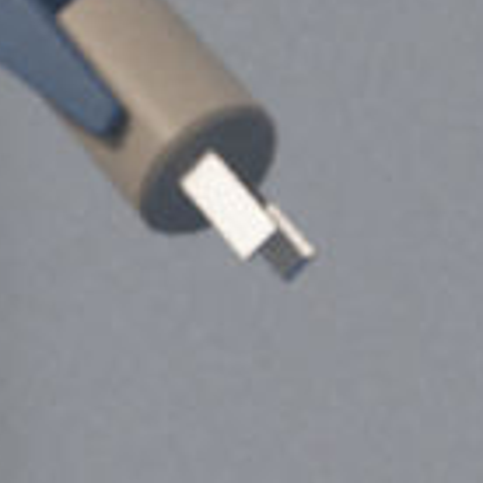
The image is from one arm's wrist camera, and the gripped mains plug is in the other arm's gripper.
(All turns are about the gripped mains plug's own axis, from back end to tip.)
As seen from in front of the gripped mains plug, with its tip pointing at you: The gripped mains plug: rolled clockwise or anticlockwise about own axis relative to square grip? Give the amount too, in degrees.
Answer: 15° clockwise
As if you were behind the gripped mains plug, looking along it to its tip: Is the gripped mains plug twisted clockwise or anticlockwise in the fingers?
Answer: Anticlockwise
